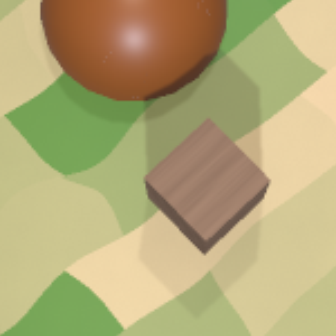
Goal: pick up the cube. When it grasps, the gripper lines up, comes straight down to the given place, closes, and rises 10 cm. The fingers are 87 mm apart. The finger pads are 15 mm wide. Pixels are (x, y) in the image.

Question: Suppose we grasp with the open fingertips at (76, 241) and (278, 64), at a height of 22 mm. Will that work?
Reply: Yes
